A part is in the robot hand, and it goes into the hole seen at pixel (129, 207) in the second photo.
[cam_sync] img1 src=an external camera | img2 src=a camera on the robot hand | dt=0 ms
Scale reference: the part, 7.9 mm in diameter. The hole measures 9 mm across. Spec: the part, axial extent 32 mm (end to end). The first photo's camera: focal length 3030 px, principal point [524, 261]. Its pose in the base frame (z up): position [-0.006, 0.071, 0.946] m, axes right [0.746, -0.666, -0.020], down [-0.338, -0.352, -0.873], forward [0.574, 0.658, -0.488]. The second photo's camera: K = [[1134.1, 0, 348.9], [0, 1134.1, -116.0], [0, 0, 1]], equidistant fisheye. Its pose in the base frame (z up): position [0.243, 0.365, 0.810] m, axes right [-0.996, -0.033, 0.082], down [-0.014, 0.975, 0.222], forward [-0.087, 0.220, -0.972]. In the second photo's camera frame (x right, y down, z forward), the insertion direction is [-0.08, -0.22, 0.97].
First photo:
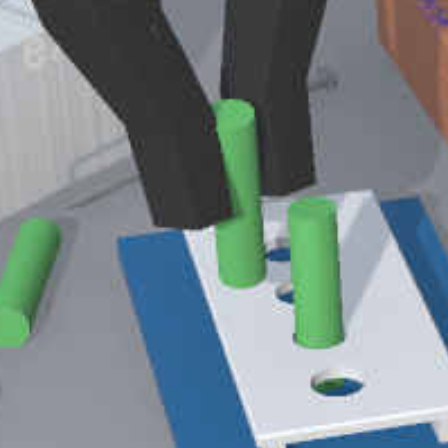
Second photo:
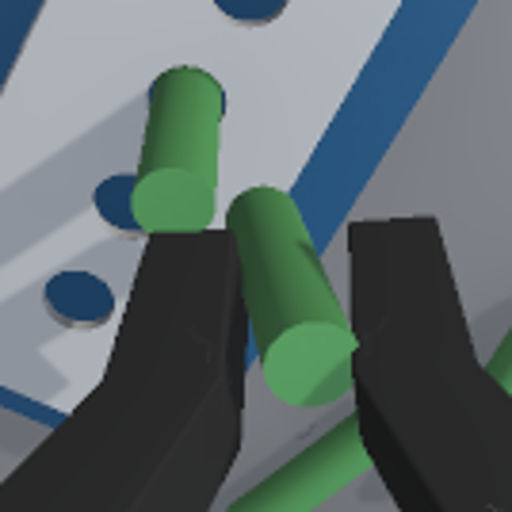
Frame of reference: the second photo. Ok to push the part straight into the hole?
No. Tilt the part's rear end 5° to the left and 9° further from the camera, pivoting on its tip. Shift the part 14.7 mm to the left and 6.5 mm further from the camera. Then push it straight in.
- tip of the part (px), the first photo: [242, 273]
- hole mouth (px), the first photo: [301, 291]
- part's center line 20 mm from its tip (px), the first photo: [234, 176]
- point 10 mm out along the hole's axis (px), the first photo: [298, 239]
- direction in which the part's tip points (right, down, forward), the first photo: [0.01, 0.77, 0.64]
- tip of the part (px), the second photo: [262, 220]
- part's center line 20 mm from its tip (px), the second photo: [290, 300]
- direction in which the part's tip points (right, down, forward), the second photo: [-0.20, -0.08, 0.98]
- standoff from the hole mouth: 11.5 mm
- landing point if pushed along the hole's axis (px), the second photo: [260, 171]
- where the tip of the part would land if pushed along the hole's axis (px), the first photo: [247, 334]
